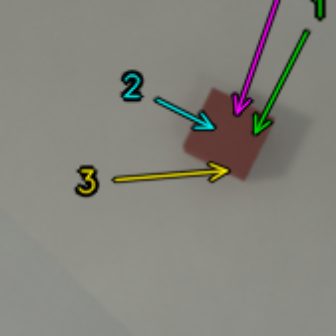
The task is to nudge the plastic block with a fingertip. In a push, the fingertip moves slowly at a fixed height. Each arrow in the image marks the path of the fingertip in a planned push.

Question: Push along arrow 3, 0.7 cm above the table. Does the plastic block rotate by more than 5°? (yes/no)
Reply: yes
